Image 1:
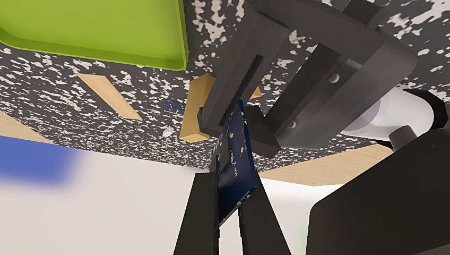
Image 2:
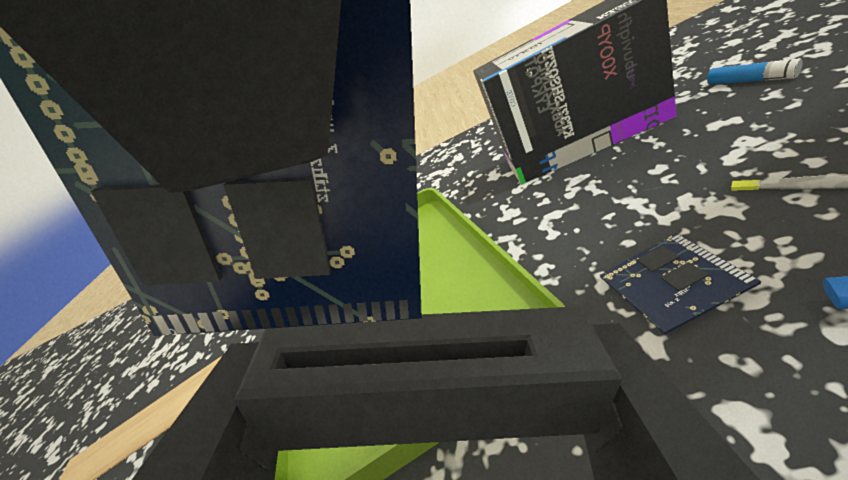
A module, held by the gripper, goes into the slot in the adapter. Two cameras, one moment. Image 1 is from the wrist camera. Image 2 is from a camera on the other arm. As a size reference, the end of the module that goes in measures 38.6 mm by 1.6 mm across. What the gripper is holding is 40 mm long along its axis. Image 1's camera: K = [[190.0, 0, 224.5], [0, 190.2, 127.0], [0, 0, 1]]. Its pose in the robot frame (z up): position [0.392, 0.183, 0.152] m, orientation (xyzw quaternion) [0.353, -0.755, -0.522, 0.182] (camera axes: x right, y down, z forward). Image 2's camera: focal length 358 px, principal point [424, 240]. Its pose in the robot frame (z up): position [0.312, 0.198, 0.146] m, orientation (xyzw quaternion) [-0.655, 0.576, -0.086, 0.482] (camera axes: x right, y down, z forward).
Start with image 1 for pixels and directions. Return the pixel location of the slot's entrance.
[238, 96]

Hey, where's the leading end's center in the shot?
[223, 130]

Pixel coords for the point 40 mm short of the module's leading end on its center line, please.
[228, 216]

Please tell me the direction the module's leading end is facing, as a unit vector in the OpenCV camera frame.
[-0.04, -0.68, 0.73]

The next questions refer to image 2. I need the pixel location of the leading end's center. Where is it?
[291, 324]

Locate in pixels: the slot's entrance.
[403, 351]

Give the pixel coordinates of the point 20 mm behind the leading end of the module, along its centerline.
[255, 202]

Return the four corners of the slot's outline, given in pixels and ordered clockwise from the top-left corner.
[279, 350], [527, 337], [533, 353], [273, 367]

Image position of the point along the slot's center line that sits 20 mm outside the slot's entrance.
[393, 248]

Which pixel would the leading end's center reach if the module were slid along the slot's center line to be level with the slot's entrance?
[302, 354]

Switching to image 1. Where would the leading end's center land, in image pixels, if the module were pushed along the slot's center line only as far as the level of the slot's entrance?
[223, 120]

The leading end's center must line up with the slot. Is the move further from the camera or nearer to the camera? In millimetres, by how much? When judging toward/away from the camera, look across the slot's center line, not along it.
Nearer, 13.7 mm

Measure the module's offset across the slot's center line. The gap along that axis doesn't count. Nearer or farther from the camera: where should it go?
nearer

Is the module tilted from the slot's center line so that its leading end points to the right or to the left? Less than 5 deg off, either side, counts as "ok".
ok

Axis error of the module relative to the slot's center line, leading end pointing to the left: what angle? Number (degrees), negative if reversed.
-1

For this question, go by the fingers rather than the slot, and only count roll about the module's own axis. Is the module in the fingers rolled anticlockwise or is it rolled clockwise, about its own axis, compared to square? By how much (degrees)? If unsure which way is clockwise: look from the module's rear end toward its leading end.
Clockwise, 24 deg

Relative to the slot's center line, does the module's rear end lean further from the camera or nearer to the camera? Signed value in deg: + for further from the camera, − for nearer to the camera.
-2

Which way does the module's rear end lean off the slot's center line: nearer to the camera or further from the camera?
Nearer

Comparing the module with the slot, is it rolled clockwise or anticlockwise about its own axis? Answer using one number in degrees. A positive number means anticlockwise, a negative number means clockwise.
2

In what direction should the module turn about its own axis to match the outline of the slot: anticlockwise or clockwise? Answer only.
Clockwise

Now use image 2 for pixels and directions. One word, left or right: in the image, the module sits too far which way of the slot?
left

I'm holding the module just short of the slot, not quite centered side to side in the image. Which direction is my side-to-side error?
Leftward.
